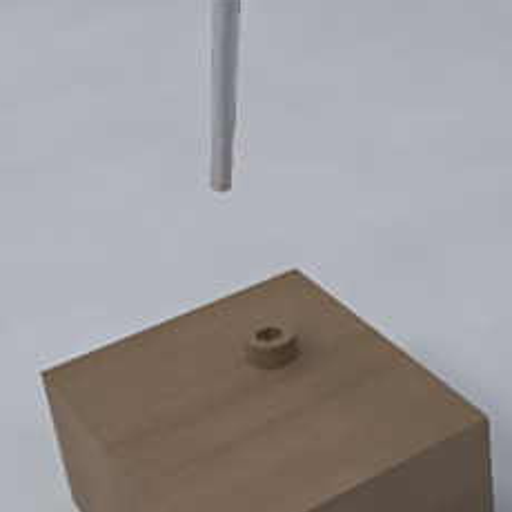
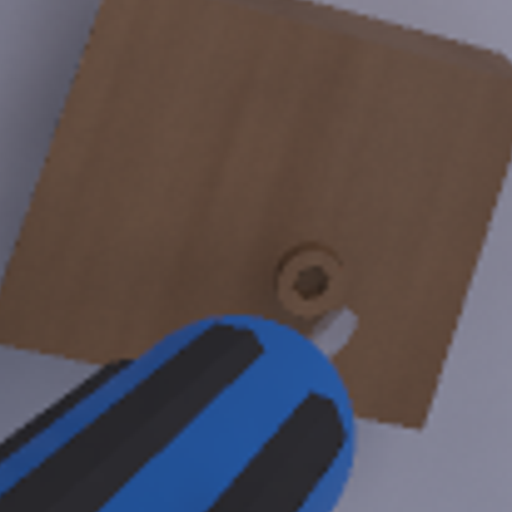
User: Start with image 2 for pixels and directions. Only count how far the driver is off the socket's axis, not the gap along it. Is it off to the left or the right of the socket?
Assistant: right
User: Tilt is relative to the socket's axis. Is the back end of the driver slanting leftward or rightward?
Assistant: It slants leftward.
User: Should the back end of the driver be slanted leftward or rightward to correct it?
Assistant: It should be slanted rightward.
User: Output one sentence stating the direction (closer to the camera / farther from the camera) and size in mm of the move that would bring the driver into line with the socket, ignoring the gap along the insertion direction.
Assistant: Move it 3 mm farther from the camera.
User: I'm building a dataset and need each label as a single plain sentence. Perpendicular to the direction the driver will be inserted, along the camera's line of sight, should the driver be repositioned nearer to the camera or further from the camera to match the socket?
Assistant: It should be repositioned further from the camera.
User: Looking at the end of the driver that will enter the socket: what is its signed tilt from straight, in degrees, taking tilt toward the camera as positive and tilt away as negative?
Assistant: -9°
